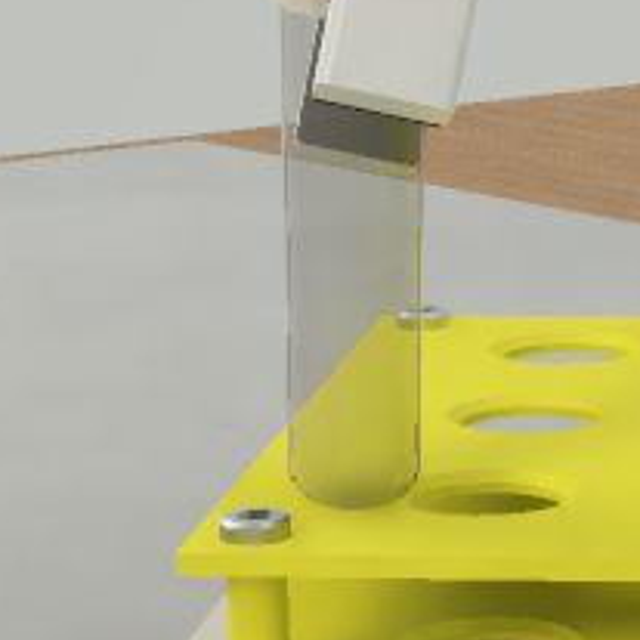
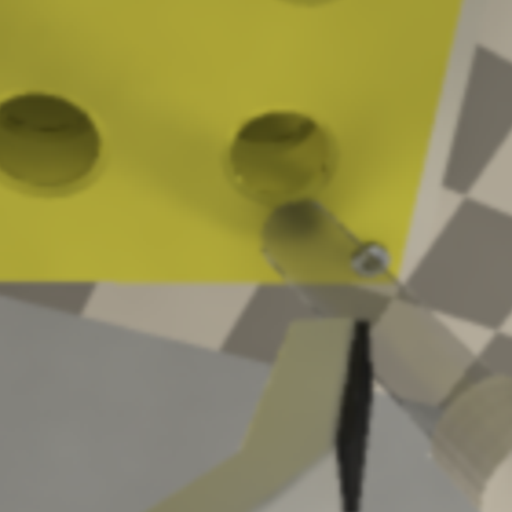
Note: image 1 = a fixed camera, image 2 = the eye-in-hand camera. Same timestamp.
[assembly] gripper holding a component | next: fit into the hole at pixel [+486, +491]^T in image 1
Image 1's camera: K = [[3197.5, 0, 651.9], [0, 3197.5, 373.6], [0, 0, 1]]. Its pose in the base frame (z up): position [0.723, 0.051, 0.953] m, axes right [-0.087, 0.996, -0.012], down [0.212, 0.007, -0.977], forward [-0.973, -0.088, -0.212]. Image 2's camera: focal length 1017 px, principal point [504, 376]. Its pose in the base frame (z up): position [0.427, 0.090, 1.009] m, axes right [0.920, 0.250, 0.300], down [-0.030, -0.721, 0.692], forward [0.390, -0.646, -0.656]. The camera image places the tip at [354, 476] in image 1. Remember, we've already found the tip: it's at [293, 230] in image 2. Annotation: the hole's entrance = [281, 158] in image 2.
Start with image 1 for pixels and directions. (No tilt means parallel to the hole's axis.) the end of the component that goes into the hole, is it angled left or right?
left

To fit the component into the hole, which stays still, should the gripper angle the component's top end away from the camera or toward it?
Angle the top end 19 degrees away from the camera.

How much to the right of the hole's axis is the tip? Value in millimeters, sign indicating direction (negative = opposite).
-11.5

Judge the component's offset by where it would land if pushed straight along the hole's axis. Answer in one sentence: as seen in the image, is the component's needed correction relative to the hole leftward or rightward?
Its needed correction is rightward.
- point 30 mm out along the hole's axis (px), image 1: [478, 151]
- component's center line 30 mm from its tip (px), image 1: [353, 170]
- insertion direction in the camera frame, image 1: [0.01, 0.98, 0.21]
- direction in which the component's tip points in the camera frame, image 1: [-0.05, 0.85, 0.52]
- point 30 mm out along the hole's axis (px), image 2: [320, 293]
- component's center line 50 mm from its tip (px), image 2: [493, 438]
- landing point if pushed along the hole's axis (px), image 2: [291, 223]
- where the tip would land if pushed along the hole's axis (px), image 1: [354, 497]

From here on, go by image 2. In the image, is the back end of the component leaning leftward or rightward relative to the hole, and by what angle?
Rightward, 19°

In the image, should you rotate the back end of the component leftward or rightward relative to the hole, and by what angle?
Leftward, 19°

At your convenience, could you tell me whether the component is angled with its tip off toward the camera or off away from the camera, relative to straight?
Toward

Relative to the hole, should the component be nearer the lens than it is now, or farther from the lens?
Nearer
